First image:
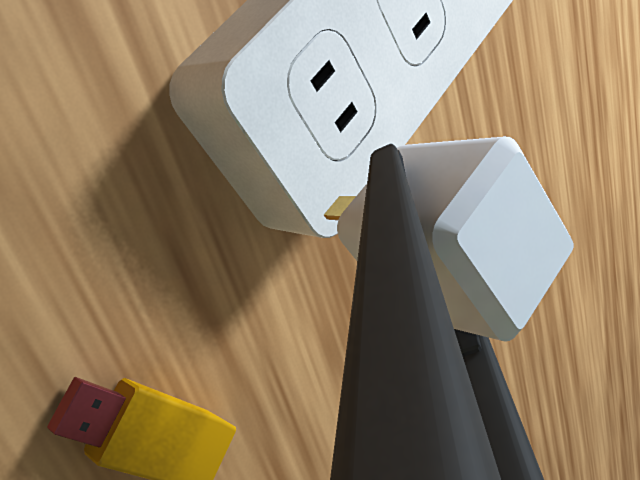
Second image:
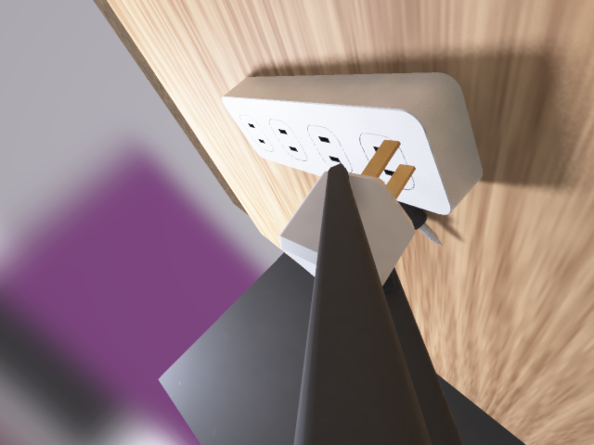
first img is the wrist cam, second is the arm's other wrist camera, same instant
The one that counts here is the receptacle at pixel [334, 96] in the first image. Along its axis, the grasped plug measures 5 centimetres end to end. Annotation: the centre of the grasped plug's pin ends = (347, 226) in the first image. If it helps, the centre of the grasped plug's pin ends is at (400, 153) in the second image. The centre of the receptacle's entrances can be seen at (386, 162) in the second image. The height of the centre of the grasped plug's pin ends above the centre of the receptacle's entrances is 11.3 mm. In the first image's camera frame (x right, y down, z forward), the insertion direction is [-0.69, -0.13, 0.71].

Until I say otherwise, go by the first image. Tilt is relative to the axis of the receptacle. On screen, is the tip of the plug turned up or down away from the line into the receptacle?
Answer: down
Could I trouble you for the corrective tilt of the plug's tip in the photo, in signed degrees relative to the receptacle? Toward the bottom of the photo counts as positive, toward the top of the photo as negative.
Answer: -3.8°
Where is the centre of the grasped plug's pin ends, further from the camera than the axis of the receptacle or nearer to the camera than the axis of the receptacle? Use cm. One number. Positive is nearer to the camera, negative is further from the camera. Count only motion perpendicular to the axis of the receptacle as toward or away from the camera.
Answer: 0.46
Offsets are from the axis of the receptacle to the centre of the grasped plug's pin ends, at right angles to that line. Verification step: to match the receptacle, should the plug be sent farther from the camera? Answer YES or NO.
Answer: YES
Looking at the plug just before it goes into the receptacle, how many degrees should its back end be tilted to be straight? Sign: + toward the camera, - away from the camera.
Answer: -9.9°
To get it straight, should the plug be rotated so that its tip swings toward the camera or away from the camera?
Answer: Toward the camera
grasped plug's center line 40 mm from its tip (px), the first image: (477, 238)
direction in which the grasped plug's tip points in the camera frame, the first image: [-0.56, -0.07, 0.83]
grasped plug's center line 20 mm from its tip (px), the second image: (370, 200)
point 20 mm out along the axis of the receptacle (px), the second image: (355, 193)
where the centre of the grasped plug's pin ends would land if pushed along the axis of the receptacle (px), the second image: (421, 132)
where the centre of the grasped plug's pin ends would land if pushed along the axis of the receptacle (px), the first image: (314, 221)
